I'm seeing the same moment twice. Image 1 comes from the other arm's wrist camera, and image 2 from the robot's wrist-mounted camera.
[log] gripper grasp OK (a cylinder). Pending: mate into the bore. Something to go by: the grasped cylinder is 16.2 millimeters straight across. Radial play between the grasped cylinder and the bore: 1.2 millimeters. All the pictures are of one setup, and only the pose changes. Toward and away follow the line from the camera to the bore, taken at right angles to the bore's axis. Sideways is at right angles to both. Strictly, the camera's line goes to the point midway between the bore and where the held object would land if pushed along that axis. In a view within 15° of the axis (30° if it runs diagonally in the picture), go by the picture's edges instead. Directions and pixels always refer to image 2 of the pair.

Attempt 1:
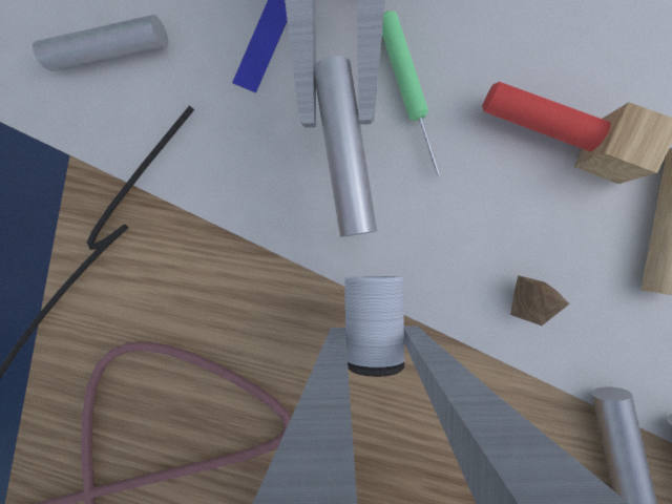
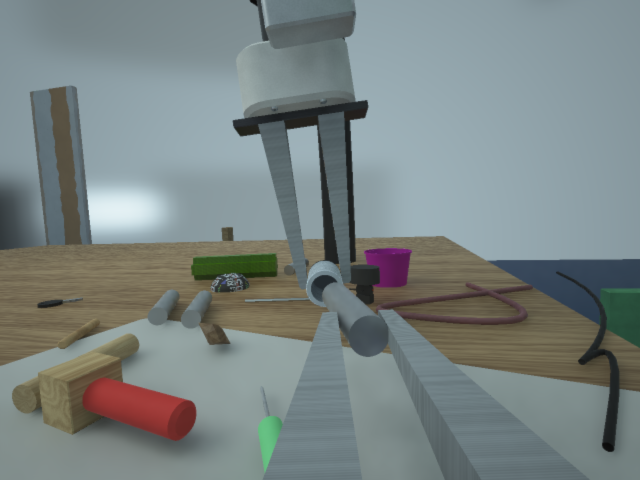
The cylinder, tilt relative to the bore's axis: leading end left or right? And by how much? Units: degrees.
7.9° left
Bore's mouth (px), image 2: (325,288)
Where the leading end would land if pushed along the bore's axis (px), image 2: (334,287)
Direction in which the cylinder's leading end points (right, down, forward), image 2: [-0.13, -0.05, 0.99]
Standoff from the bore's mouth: 19 mm

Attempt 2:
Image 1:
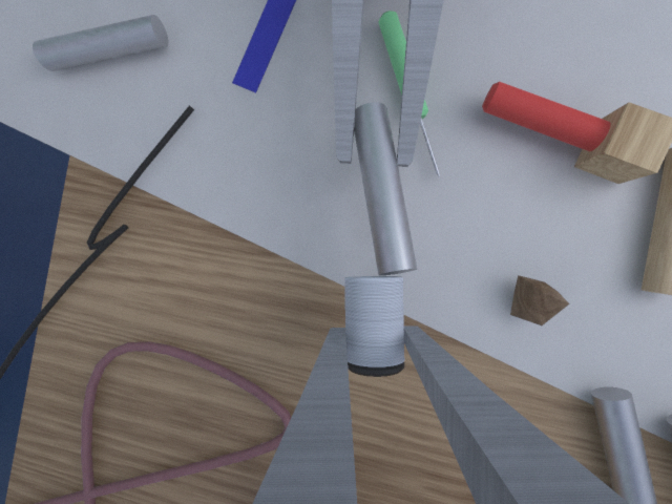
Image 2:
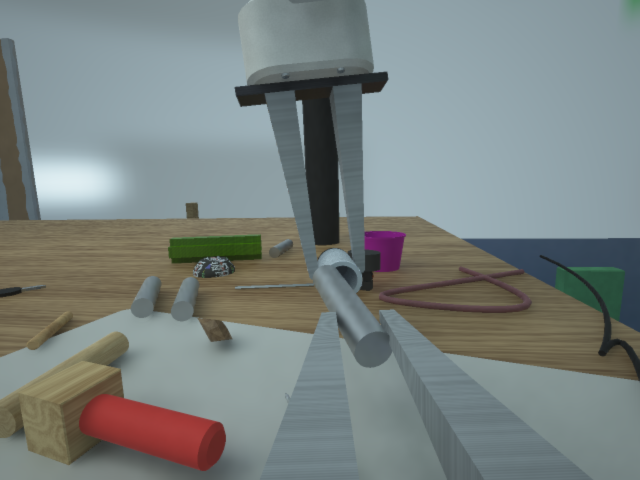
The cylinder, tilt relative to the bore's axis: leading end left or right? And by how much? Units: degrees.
5.4° left
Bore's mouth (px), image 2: (342,280)
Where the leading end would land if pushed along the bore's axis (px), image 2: (325,276)
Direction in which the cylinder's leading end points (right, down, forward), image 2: [-0.24, -0.28, 0.93]
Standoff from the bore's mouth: 2 mm

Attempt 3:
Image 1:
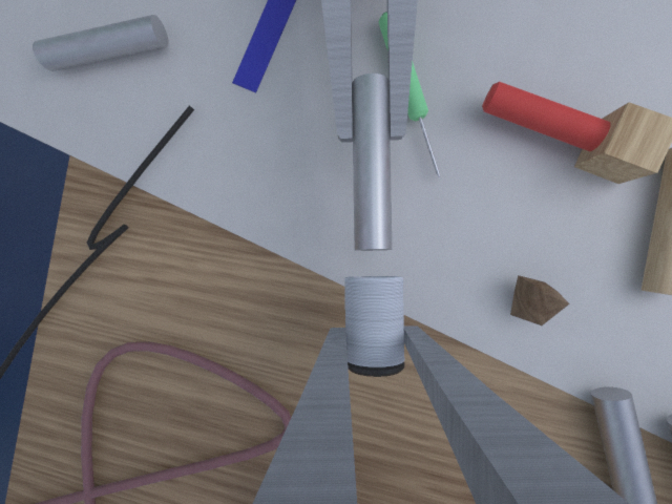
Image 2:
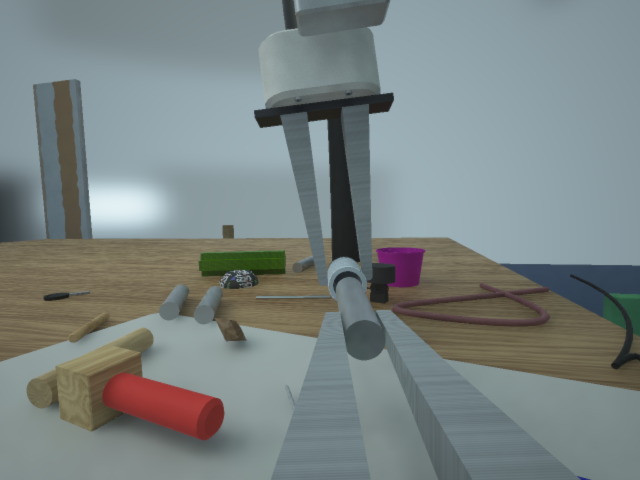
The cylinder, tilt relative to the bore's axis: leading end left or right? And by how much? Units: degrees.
0.0°
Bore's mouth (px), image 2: (347,285)
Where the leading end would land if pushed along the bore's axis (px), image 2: (347,285)
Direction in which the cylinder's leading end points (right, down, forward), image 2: [0.01, -0.12, 0.99]
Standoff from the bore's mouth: 12 mm

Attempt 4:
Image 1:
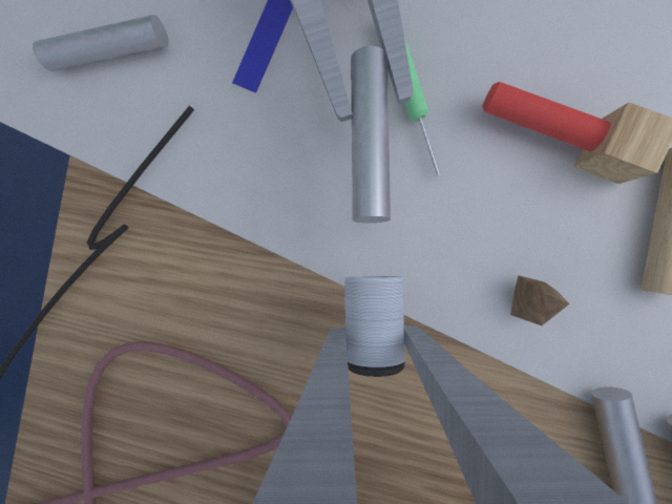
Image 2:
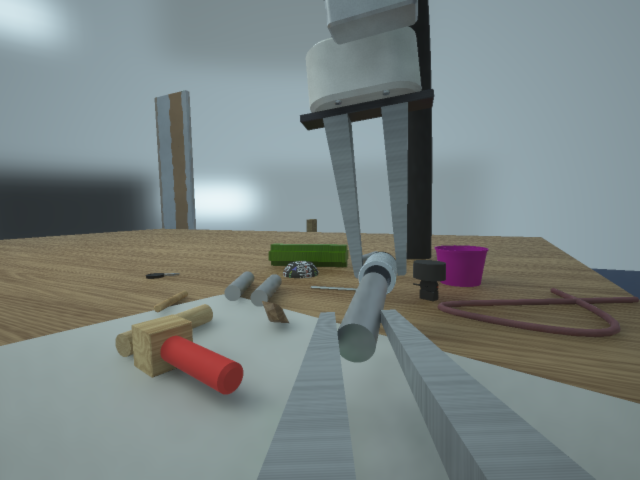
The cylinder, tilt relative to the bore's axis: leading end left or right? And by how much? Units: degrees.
0.1° left
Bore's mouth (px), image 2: (376,278)
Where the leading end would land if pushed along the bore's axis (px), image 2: (377,276)
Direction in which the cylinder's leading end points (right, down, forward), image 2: [0.25, -0.18, 0.95]
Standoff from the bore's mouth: 24 mm
